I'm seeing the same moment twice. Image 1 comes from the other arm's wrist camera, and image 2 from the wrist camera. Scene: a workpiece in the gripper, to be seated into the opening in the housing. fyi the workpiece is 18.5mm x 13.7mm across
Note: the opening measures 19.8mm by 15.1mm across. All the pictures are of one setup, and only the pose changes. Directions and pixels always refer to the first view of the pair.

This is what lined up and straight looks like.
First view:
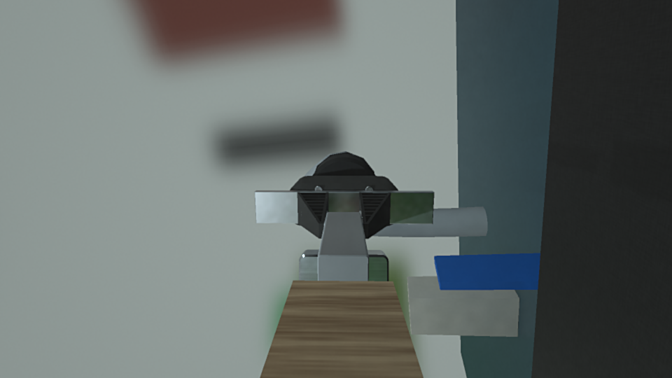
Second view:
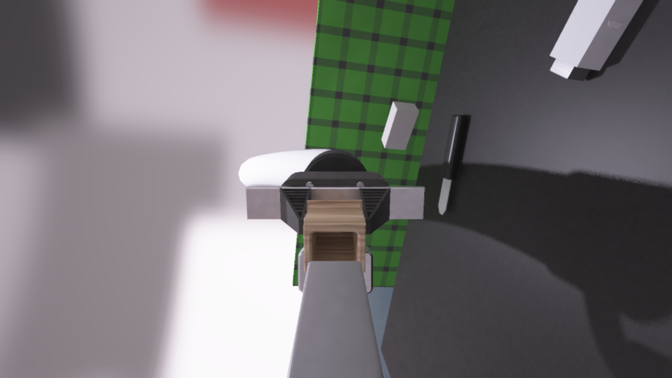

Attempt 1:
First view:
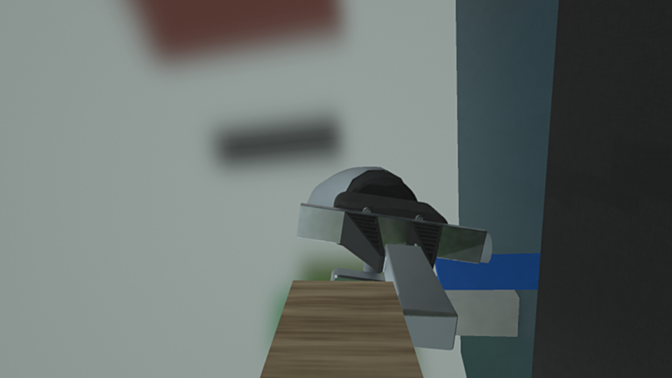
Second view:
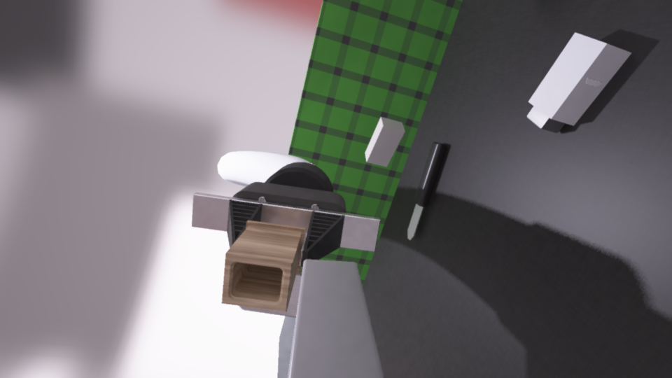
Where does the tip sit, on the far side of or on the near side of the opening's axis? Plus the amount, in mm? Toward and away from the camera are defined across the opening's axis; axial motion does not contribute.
20.0 mm to the far side
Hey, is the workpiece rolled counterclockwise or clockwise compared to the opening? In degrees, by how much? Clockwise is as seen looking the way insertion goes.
4° counterclockwise
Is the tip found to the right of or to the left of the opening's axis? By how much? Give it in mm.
23.9 mm right
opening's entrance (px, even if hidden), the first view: x=342, y=317
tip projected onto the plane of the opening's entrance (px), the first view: x=441, y=364
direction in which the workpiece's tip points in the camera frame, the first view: [-0.06, 0.18, -0.98]
